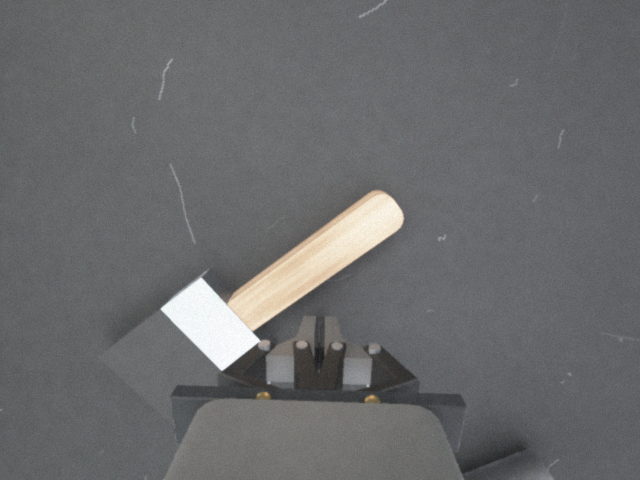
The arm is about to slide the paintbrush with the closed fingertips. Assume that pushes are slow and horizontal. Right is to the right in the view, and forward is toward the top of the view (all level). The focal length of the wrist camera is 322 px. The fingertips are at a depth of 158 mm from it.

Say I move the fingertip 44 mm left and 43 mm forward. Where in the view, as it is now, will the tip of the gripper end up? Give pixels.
(223, 243)

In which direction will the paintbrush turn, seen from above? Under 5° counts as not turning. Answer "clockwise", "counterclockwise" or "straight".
counterclockwise
